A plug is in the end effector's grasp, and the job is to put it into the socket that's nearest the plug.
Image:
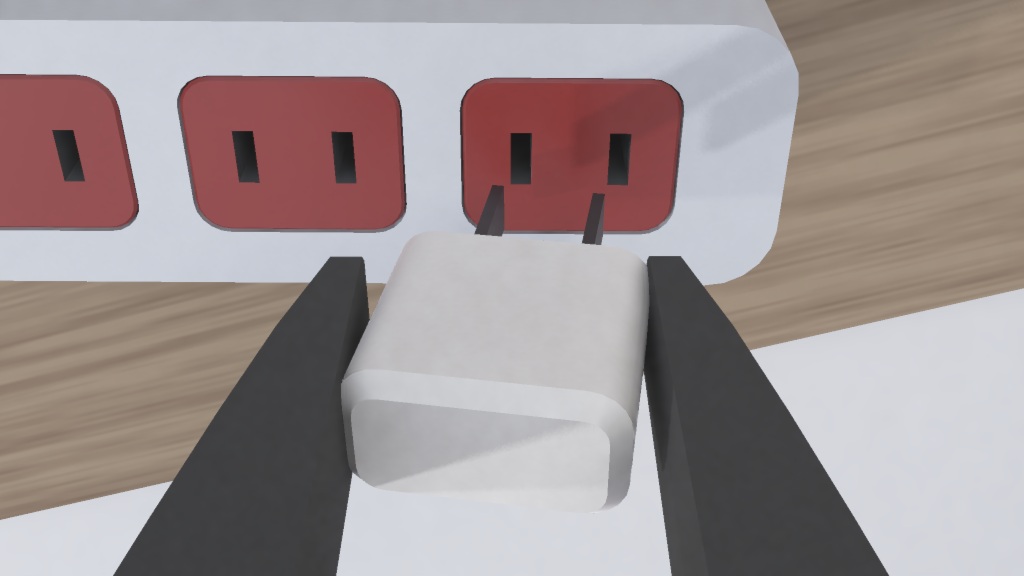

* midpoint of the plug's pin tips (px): (548, 209)
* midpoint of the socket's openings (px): (570, 159)
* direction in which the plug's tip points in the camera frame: [0.17, -0.56, 0.81]
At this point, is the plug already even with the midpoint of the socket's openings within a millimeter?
no
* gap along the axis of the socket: 6.2 mm
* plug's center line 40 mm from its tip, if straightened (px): (557, 417)
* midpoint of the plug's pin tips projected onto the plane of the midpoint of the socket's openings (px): (547, 185)
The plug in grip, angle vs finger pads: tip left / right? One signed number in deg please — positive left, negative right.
-9
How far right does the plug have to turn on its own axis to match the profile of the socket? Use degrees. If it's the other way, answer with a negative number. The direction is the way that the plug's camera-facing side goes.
1
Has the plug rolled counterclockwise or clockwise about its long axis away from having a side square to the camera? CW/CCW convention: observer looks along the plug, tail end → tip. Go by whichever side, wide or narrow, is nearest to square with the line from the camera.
counterclockwise
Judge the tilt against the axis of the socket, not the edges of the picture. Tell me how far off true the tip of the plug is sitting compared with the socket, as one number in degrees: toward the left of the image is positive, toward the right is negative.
-9°
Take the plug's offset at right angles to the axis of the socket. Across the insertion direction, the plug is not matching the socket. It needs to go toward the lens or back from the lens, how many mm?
Toward the lens, 3.6 mm.
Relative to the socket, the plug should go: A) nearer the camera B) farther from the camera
A
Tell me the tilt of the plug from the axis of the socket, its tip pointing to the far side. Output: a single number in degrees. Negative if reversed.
1
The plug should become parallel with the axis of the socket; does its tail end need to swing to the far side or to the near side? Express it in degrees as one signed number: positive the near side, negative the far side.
-1
